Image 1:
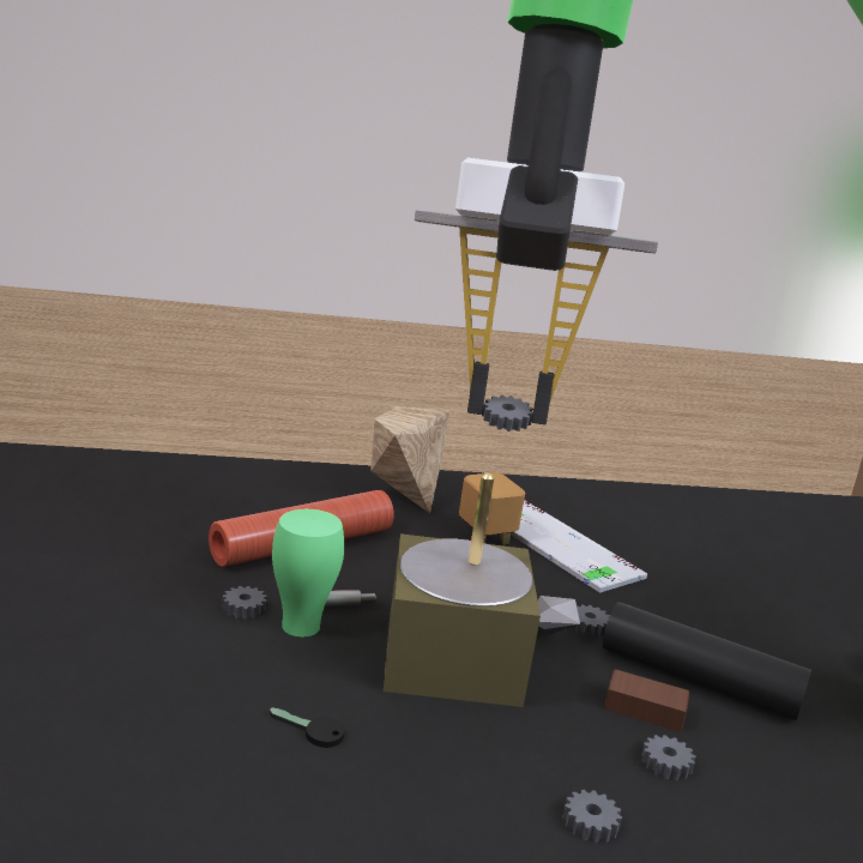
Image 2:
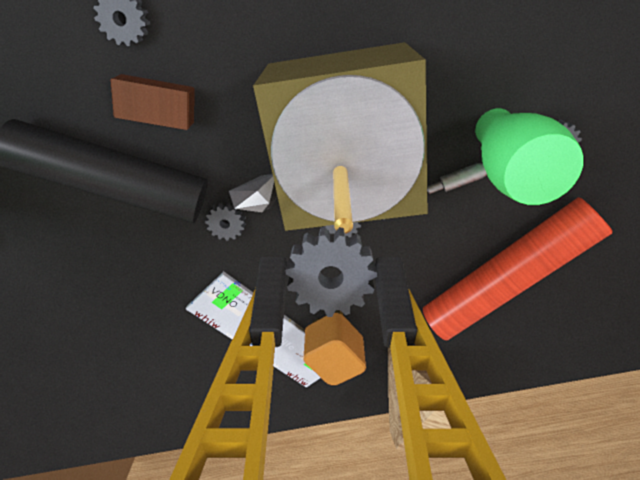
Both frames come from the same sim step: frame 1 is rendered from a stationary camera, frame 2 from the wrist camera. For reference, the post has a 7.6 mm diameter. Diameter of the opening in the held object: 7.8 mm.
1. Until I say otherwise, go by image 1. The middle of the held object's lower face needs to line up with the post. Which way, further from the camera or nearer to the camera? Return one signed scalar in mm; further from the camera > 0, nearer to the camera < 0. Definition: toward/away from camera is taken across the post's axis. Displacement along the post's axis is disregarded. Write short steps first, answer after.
Image 1: leading end at [506, 418], post at [488, 474]
Image 2: leading end at [331, 267], post at [343, 227]
Let g be the gap along the axis, d the offset away from image 1's camera, and s the offset to the right in image 1
s ≈ 5.2 mm
In image 1 it looks 32.0 mm out along the axis: 0.93 g + 0.37 d = 32.0
In image 2 it looks 12.2 mm out along the axis: 0.51 g + 0.86 d - 0.04 s = 12.2
Solving: g = 37.5 mm, d = -7.8 mm
So: 7.8
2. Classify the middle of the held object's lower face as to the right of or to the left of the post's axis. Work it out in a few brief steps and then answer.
Leading end at [506, 418], post at [488, 474]
Gap along the axis ≈ 37.6 mm
Pushed straight on, it lands at [496, 480]
Its miss has a component of 9.1 px to the right
Scale that way ≈ 1.75 px/mm
Offset = 9.1 / 1.75 = 5.2 mm
So: Right
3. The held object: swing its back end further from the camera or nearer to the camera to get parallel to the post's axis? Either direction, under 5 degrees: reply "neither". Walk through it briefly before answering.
If it were straight, the held object would be seen about 71° from end-on
It's seen about 61° from end-on
Its back end leans 71 - 61 = 10° nearer to the camera, so its leading end points further from the camera
So: Further
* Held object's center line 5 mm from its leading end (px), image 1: [508, 410]
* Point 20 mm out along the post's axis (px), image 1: [493, 442]
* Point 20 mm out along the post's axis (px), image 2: [345, 255]
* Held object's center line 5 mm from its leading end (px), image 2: [330, 274]
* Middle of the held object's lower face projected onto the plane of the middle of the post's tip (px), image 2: [330, 211]
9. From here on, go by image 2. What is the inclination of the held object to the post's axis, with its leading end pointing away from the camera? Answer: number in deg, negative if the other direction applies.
10
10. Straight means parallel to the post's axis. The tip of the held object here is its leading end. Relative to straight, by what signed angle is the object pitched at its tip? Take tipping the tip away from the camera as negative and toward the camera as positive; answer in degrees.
-10°
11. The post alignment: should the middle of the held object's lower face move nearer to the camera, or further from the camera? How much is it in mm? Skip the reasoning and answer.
Further, 7.8 mm
